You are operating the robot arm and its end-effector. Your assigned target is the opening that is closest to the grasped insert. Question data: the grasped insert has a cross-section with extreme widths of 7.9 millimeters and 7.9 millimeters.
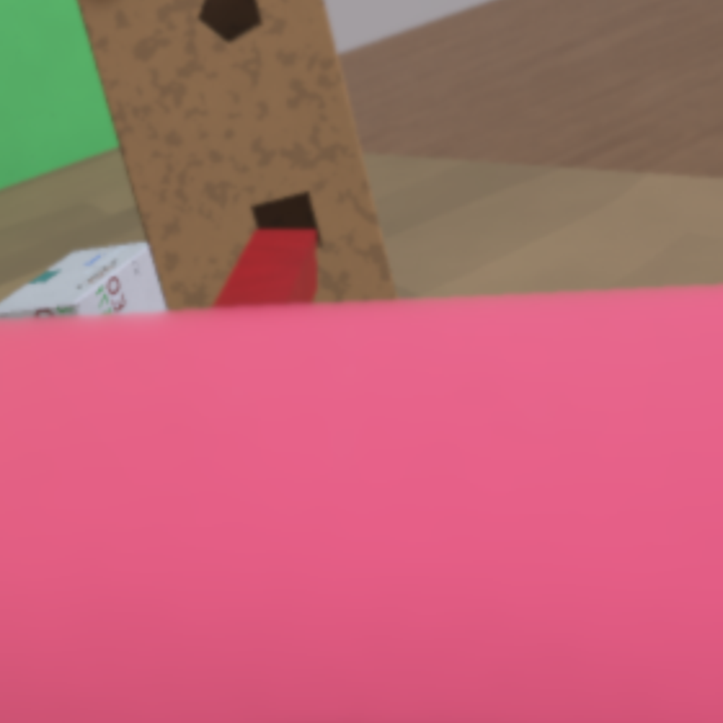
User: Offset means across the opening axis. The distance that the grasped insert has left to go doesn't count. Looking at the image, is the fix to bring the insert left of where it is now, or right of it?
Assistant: The fix is to bring it right.
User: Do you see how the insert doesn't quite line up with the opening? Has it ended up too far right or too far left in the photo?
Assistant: It's ended up too far left.
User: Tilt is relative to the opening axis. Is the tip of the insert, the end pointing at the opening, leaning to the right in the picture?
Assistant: Yes
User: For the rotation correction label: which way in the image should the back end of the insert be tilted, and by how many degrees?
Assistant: Right, 13°
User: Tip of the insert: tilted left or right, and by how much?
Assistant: Right by 13°
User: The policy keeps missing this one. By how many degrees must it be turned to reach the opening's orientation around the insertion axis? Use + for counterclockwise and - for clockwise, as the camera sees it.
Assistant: 12°
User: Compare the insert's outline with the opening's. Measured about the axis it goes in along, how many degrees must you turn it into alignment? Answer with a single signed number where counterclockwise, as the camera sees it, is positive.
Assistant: +12 degrees
